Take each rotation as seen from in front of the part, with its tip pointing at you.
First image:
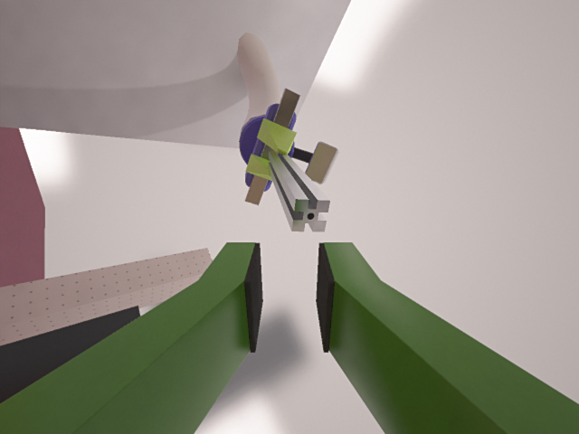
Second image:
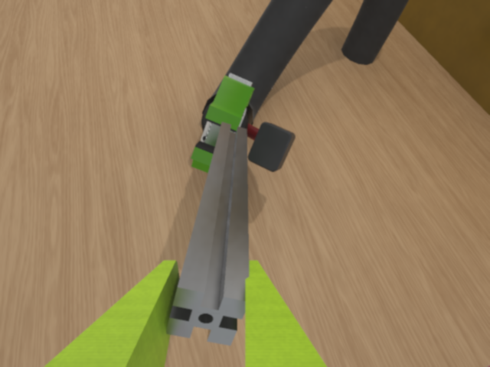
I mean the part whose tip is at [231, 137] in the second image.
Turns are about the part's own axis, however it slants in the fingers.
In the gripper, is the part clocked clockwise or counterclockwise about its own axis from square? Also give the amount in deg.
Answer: counterclockwise, 16.6°
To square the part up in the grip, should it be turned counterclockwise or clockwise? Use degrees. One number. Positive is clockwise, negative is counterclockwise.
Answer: 16.6
